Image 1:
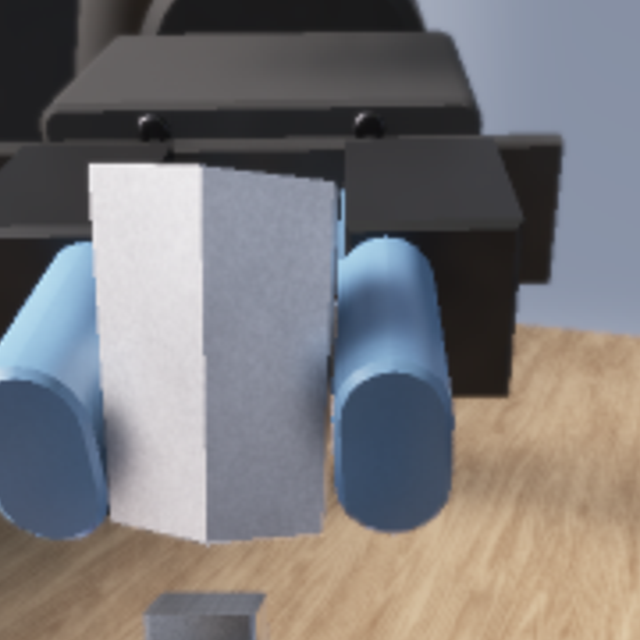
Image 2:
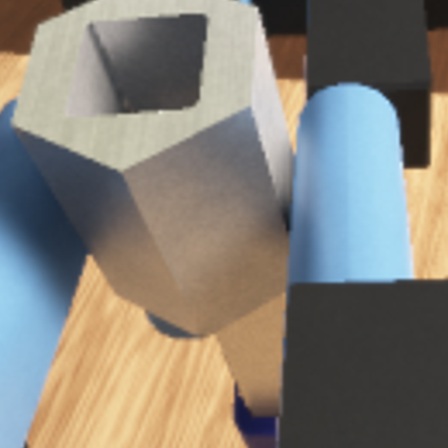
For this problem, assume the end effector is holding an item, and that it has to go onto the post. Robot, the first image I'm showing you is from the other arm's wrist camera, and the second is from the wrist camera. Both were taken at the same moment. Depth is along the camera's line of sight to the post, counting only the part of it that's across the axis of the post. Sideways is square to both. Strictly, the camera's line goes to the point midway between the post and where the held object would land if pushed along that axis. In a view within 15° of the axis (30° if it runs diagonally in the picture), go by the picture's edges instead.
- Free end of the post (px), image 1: (207, 603)
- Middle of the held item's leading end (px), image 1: (225, 516)
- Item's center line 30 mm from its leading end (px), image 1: (222, 225)
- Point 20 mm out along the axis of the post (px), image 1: (196, 422)
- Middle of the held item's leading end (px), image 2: (213, 244)
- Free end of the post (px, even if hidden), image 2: (241, 250)
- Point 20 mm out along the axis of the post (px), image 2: (217, 177)
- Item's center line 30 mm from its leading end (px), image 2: (150, 91)
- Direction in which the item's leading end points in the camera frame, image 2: [0.08, 0.62, 0.78]
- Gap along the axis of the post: 9.5 mm
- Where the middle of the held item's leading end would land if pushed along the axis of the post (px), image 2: (224, 275)
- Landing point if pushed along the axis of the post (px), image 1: (229, 596)
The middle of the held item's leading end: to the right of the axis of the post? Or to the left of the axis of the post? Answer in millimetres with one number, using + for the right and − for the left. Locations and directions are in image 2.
-3.2
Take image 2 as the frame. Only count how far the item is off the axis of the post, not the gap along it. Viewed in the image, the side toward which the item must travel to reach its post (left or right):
Right
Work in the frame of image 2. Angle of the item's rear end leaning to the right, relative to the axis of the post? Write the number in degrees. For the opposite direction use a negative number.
-1
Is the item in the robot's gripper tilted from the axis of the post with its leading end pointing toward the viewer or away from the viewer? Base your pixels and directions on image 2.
Toward
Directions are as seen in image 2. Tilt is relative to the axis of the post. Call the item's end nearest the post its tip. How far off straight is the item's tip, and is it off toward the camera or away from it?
6°, toward the camera
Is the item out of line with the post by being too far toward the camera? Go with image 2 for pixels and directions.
Yes
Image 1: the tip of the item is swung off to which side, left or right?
left
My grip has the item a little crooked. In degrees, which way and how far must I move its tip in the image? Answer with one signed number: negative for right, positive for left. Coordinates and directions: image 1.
-2°
